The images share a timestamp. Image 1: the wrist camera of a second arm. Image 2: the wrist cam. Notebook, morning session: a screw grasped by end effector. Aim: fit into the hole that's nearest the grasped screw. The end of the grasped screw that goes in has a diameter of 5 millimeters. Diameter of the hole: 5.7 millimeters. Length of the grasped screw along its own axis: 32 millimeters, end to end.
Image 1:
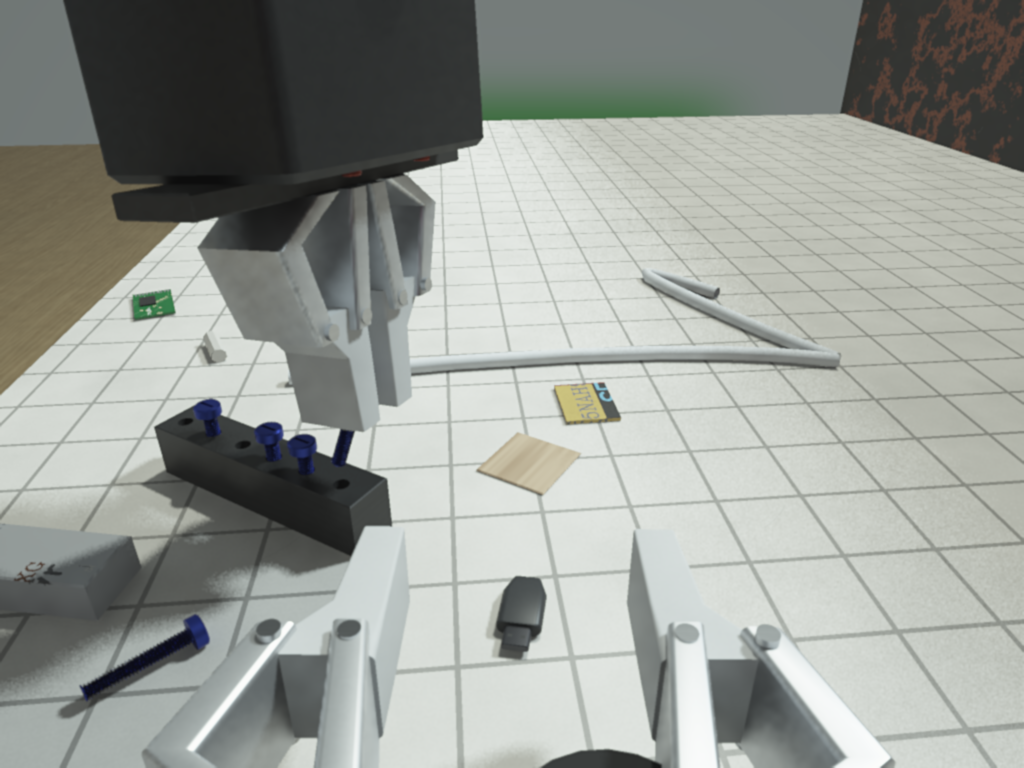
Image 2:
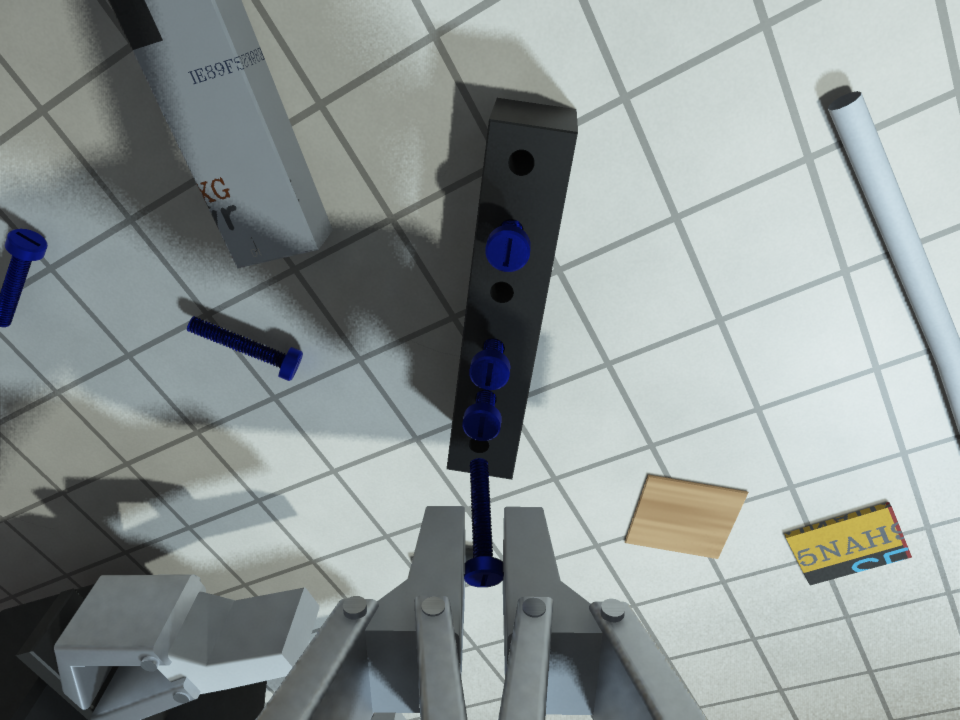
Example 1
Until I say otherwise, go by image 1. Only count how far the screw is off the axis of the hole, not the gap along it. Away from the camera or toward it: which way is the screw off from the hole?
away

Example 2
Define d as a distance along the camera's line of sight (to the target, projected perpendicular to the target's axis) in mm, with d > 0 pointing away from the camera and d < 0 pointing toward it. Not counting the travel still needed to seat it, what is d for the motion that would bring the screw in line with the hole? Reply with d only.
-1.0
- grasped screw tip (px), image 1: (338, 462)
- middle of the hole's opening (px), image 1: (341, 484)
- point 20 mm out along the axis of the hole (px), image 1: (334, 433)
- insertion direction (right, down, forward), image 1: [0.00, 0.88, 0.48]
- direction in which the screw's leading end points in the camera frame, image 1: [-0.33, 0.83, 0.45]
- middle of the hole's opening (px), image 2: (478, 445)
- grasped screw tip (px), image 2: (478, 462)
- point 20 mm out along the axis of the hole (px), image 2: (470, 495)
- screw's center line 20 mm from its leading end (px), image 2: (482, 532)
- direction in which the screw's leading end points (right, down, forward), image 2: [-0.04, -0.76, 0.65]
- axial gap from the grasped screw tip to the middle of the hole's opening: 8.1 mm
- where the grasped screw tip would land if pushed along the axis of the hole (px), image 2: (481, 443)
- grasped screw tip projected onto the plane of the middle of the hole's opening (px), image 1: (341, 482)
